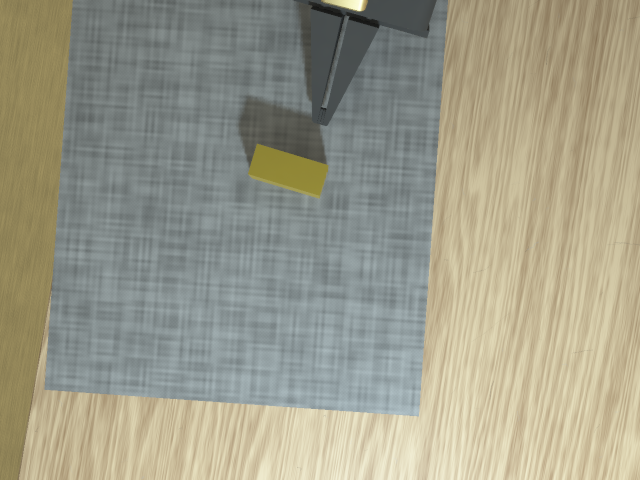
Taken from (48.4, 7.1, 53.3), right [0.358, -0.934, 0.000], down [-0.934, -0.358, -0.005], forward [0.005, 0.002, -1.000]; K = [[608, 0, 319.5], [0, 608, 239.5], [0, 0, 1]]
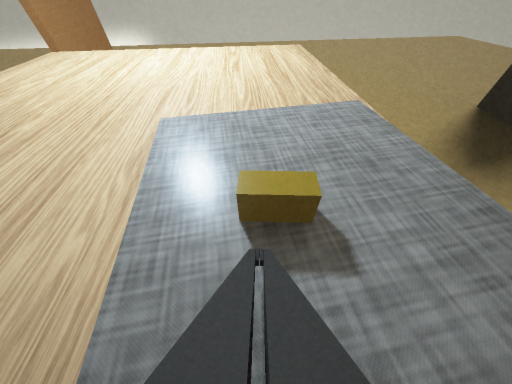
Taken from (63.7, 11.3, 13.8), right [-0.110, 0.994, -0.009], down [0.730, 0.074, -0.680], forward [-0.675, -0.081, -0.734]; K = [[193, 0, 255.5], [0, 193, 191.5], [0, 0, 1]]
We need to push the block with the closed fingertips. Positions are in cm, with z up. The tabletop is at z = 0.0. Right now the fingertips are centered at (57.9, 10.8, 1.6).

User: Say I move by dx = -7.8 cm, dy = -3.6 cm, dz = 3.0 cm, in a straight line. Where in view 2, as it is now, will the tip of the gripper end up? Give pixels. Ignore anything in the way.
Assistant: (226, 144)

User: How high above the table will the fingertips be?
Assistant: 4.6 cm

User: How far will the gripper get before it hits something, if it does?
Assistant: About 3.9 cm

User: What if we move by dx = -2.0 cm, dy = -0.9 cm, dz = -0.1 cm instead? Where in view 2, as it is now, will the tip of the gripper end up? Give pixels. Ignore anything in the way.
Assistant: (249, 225)

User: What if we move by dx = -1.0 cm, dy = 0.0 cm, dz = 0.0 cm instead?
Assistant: (260, 238)

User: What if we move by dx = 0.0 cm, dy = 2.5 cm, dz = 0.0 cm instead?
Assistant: (297, 254)
